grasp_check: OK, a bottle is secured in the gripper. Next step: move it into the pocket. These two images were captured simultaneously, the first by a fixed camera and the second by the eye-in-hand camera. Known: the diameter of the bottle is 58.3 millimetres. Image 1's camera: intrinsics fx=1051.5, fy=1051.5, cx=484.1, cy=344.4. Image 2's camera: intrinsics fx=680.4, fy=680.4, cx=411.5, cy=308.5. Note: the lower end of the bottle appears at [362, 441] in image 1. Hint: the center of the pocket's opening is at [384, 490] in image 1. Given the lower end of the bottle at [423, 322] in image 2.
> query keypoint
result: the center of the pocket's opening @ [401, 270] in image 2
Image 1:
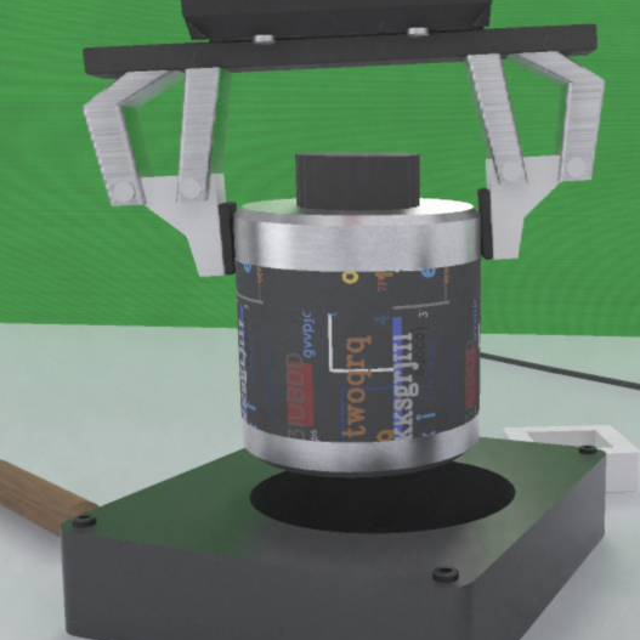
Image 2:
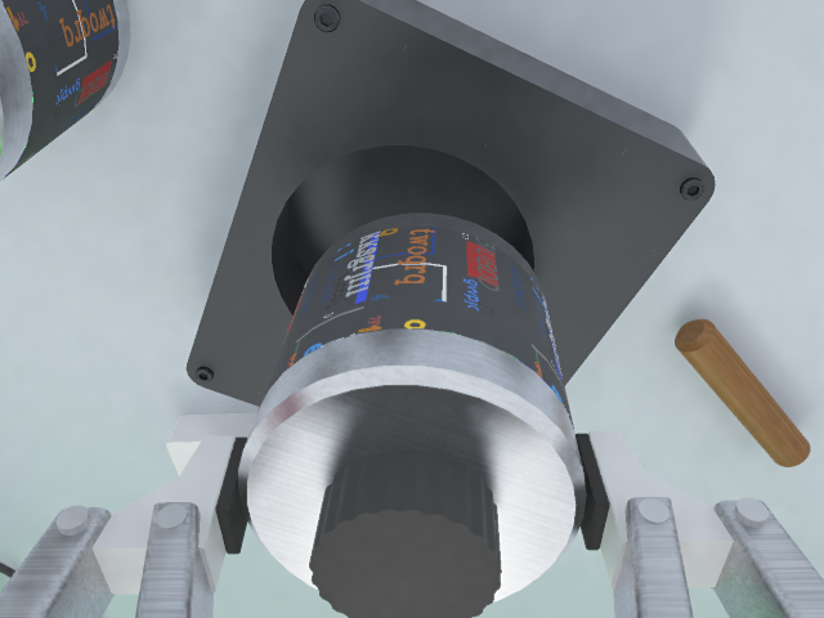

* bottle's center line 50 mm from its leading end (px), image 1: [359, 241]
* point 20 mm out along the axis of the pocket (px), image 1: [383, 410]
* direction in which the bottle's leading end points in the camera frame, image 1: [-0.01, 0.98, 0.21]
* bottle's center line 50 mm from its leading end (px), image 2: [412, 476]
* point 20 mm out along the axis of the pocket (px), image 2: [395, 318]
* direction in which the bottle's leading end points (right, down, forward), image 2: [0.05, -0.53, 0.85]
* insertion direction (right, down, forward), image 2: [0.05, -0.58, 0.82]
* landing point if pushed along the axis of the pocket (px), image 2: [424, 297]
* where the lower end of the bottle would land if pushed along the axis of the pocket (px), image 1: [362, 481]

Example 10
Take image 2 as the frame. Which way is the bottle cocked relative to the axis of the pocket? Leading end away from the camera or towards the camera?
away

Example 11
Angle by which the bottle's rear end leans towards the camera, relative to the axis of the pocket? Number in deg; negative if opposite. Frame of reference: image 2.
3

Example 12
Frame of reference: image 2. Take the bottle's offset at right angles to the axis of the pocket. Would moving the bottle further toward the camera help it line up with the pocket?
Yes

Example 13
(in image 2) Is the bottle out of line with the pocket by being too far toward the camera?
No
